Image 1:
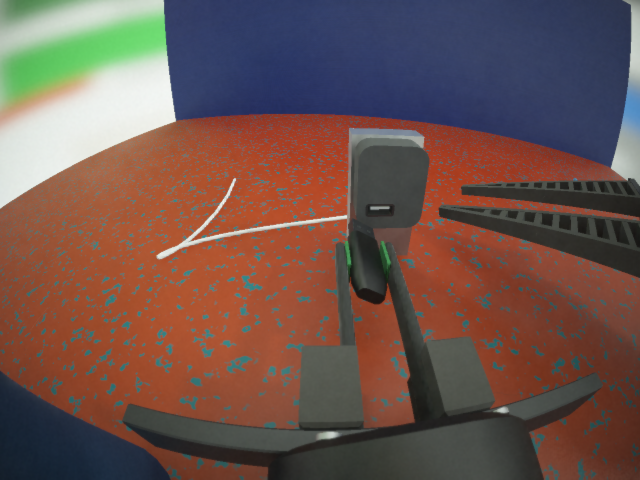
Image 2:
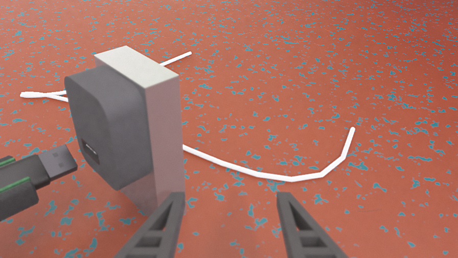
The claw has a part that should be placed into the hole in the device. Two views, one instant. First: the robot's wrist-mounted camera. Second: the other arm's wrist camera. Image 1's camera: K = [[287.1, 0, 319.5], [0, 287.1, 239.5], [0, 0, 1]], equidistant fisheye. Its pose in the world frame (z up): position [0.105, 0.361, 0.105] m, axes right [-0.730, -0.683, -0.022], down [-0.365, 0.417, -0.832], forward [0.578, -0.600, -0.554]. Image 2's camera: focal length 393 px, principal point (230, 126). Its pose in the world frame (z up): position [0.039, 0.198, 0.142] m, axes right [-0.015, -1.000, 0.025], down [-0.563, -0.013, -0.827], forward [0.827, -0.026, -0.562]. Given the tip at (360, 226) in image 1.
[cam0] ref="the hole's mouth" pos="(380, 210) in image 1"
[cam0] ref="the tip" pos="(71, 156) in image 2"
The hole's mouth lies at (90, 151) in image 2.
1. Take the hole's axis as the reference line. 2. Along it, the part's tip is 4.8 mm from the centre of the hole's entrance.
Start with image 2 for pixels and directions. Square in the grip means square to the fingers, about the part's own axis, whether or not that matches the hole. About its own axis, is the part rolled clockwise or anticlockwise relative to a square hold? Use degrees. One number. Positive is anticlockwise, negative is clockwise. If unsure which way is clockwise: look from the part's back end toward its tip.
-28
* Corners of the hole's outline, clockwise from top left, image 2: (82, 140), (96, 153), (98, 163), (84, 149)
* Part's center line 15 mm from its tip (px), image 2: (36, 171)
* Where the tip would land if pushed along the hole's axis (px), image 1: (359, 221)
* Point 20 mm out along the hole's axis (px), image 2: (42, 172)
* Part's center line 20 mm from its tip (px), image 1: (364, 250)

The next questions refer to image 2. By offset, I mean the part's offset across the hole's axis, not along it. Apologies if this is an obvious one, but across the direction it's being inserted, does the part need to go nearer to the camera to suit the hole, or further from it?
nearer
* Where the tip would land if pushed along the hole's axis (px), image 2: (81, 152)
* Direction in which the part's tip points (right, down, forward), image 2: [0.74, -0.36, 0.56]

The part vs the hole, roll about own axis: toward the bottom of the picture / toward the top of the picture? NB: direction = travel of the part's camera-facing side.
Down
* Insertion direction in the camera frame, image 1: [0.00, -0.55, 0.83]
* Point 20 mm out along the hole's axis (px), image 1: (388, 231)
